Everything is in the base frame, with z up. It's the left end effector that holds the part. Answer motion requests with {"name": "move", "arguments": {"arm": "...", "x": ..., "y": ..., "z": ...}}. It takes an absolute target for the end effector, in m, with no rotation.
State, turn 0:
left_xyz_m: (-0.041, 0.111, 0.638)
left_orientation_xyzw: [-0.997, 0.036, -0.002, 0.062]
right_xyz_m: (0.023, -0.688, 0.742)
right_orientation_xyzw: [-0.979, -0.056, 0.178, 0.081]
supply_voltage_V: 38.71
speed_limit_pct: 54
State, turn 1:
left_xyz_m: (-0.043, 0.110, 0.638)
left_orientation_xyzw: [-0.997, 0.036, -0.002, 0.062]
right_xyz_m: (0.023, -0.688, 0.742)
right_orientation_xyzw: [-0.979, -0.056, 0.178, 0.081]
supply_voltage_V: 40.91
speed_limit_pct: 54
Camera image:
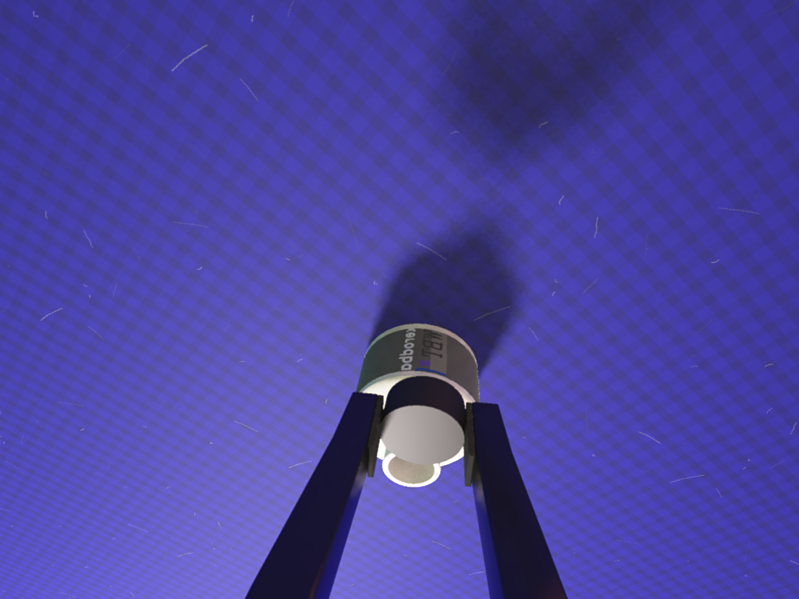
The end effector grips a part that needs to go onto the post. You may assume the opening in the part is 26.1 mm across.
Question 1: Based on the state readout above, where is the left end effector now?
(-0.043, 0.110, 0.638)

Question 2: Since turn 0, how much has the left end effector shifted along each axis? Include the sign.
(-0.002, -0.001, 0.000)

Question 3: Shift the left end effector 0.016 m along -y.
{"name": "move", "arguments": {"arm": "left", "x": -0.043, "y": 0.094, "z": 0.638}}
